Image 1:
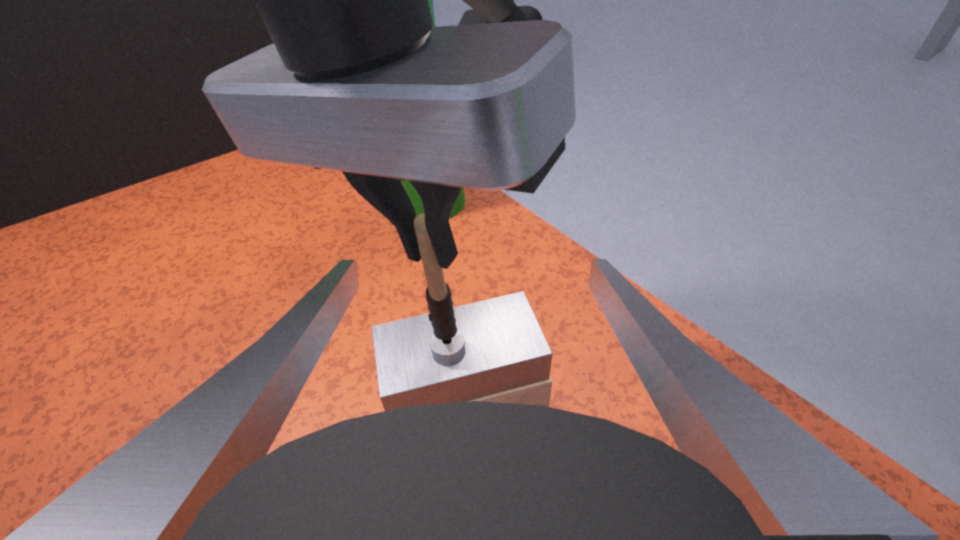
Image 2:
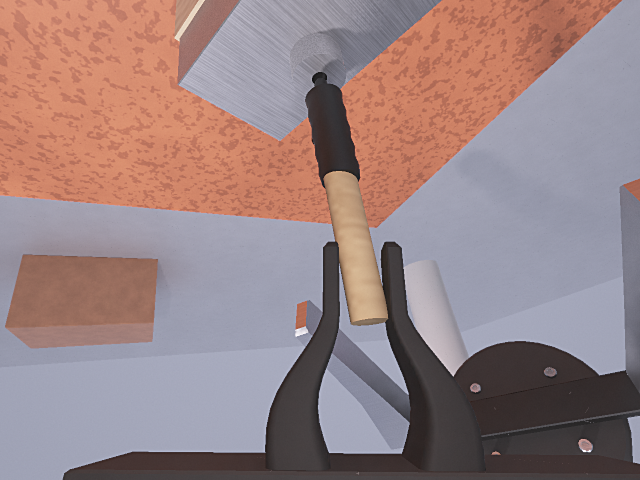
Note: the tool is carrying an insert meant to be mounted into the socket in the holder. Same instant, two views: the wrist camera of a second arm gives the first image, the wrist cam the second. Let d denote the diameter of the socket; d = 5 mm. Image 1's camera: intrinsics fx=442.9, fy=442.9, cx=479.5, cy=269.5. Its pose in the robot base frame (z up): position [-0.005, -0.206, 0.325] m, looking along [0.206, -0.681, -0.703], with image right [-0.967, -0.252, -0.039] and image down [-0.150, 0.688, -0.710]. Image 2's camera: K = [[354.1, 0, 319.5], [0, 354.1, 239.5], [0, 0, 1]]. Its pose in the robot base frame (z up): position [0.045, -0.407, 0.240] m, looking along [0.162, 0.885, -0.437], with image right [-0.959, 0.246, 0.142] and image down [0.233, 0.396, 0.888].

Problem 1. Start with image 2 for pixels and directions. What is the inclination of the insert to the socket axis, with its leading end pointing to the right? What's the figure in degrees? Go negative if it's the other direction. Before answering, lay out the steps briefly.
Leading end at (320,81)
50 mm back along its center line: (349,221)
If it were straight, that would be at (348,217)
The difference has a component of 0.5 px to the right
At about 3.89 px/mm, that's 0.5 / 3.89 = 0.1 mm
Its tail end leans asin(0.1 / 50) = 0° that way
Answer: 0
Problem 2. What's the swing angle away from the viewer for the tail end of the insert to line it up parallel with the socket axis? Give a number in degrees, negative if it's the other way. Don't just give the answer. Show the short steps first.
Leading end at (320,81)
50 mm back along its center line: (349,221)
If it were straight, that would be at (348,217)
The difference has a component of 5.0 px away from the viewer
At about 1.84 px/mm, that's 5.0 / 1.84 = 2.7 mm
Its tail end leans asin(2.7 / 50) = 3° that way, so its leading end points toward the viewer
Answer: -3
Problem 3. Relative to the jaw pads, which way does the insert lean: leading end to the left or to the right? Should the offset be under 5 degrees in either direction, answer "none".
left
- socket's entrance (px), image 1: (447,340)
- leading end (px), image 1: (447,338)
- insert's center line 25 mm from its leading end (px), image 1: (441,307)
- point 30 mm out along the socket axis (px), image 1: (440,300)
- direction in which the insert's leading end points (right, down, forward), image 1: [0.05, 0.67, 0.74]
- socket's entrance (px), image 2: (319,78)
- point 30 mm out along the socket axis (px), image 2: (334,152)
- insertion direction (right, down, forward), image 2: [-0.14, -0.89, 0.44]
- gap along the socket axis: 1.4 mm
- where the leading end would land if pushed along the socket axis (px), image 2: (319,78)
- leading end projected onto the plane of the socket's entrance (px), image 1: (447,340)
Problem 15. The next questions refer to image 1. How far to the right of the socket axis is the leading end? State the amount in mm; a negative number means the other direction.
+0.1
